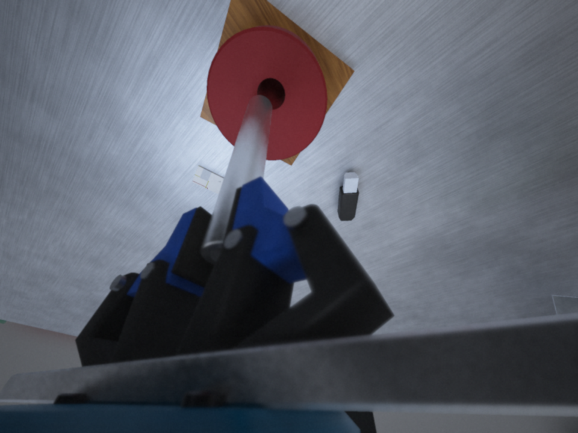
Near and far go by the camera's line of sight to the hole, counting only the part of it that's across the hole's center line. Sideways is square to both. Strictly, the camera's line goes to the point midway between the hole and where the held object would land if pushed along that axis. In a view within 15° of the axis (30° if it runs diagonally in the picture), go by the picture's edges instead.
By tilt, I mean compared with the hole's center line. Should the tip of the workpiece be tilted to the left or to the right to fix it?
The tip should be tilted to the right.
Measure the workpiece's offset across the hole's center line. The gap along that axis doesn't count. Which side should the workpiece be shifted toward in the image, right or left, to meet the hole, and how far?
Right, 3.3 mm
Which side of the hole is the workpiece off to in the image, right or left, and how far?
Left, 3.3 mm
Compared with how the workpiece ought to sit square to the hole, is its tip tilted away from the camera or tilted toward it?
Toward it
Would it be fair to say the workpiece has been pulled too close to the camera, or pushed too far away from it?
pushed
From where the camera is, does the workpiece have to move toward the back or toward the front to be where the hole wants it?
front
